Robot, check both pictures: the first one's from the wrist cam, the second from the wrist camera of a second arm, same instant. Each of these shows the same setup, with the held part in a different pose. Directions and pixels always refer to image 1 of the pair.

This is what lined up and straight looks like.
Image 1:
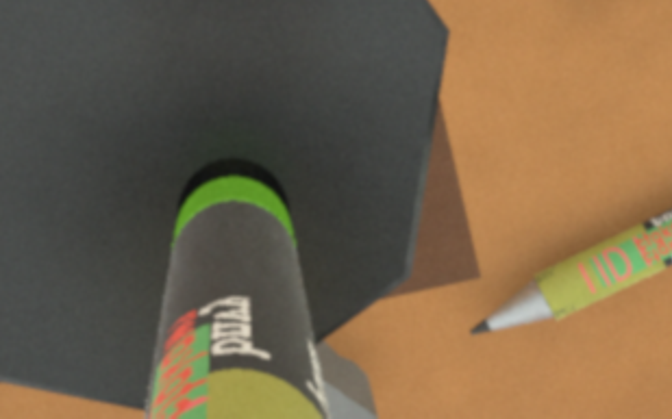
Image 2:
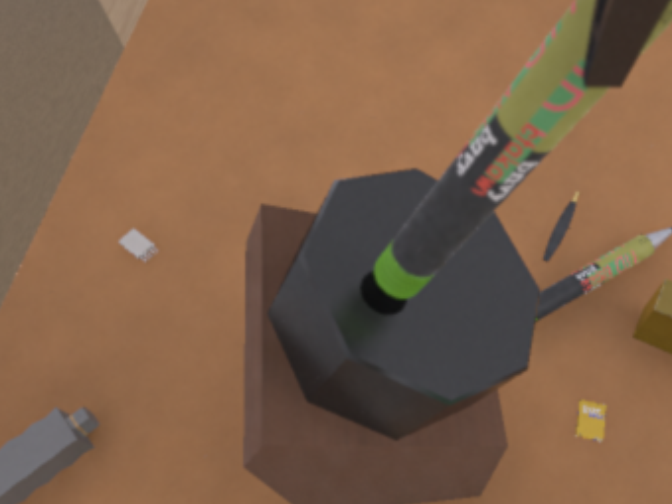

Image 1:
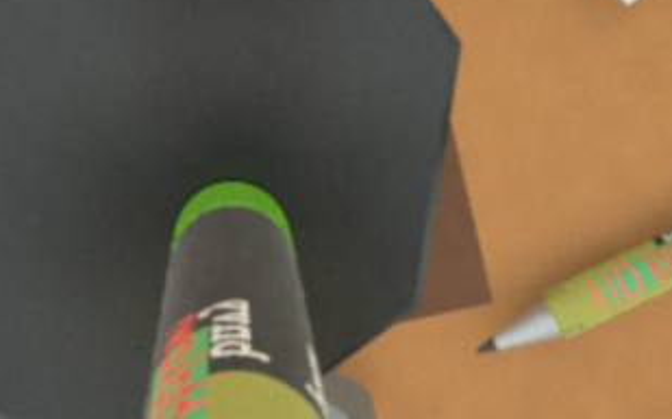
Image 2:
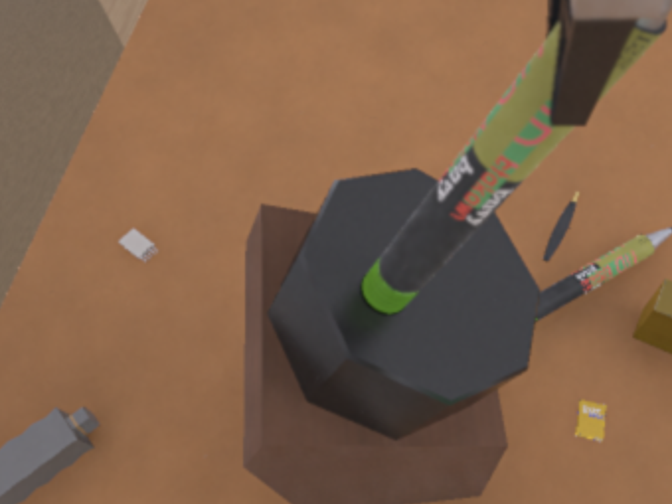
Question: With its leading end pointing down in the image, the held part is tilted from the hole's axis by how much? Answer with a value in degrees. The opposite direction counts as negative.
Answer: 0

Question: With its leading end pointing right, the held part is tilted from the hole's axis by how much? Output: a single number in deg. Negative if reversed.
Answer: 0
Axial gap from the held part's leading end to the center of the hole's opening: 0.2 mm

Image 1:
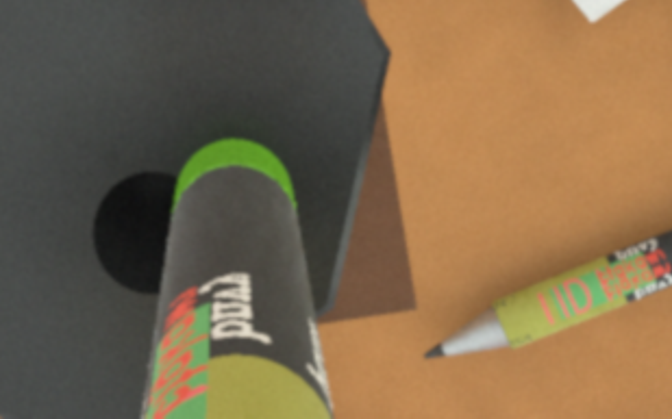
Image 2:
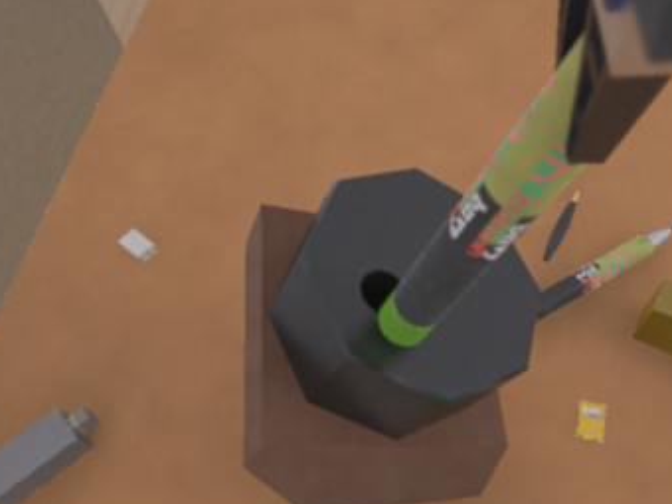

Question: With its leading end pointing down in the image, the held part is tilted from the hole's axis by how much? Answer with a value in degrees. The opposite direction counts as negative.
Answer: -3

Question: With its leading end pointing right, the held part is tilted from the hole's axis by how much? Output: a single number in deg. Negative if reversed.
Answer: 0
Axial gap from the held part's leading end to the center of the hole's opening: 2.4 mm

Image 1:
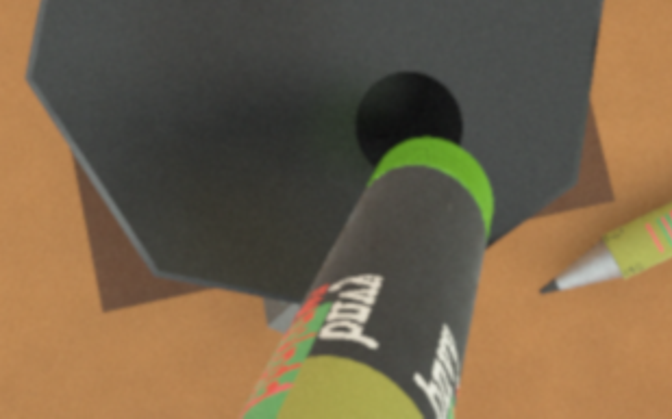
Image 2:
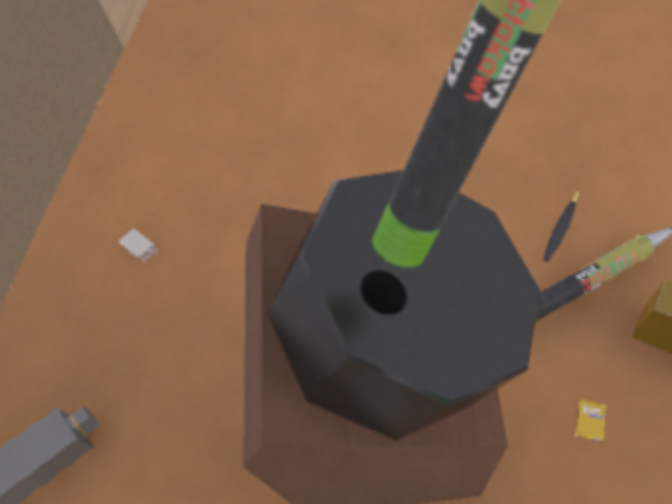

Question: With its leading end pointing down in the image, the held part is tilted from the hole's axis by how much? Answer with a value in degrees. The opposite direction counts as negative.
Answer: -4

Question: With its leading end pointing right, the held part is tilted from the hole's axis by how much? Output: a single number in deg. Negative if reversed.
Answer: 16
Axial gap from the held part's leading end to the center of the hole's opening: 21.8 mm

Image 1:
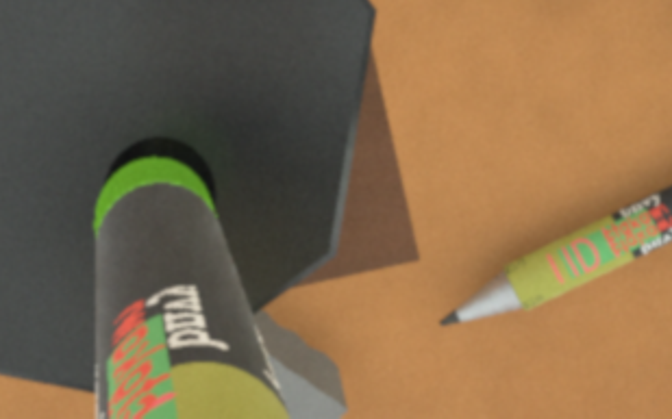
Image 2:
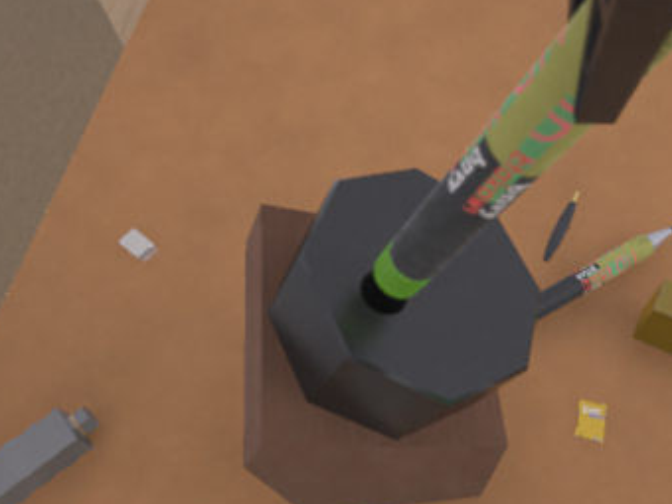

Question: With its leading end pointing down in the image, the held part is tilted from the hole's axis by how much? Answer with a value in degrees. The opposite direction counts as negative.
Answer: -2

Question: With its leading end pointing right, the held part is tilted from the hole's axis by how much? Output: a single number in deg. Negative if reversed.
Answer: -7
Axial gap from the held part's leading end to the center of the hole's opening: 10.6 mm
